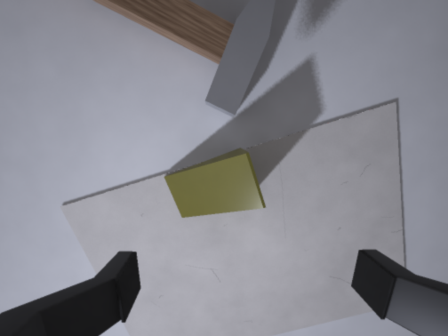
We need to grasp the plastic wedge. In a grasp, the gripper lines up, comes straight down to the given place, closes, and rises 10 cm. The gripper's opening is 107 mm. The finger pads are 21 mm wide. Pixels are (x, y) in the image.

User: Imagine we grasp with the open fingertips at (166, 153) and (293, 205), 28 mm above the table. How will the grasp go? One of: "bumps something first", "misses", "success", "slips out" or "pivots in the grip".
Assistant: slips out
